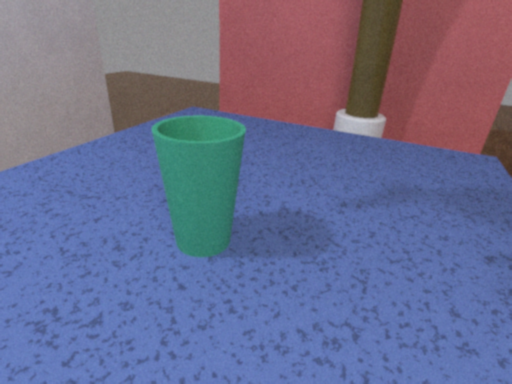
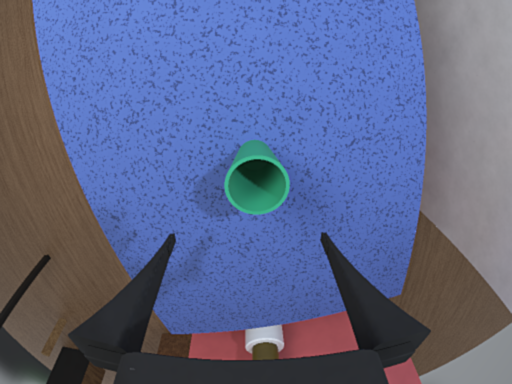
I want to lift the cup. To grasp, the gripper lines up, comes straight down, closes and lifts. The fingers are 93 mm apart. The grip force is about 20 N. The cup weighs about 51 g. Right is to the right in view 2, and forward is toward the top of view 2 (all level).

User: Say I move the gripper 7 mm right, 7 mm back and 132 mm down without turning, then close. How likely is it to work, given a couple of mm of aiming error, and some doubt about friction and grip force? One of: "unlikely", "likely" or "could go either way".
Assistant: likely

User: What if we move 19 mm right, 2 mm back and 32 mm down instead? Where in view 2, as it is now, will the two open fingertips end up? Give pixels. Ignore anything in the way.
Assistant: (210, 213) and (332, 211)

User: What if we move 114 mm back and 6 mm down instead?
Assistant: (201, 327) and (299, 326)

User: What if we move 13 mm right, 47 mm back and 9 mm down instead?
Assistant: (206, 278) and (325, 276)

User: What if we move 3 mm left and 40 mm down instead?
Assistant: (184, 206) and (304, 205)

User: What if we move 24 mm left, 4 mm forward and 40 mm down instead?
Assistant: (158, 201) and (278, 201)

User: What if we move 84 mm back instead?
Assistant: (195, 315) and (304, 313)

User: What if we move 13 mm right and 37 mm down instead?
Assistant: (203, 208) and (324, 207)

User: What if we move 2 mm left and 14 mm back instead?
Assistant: (176, 253) and (314, 253)
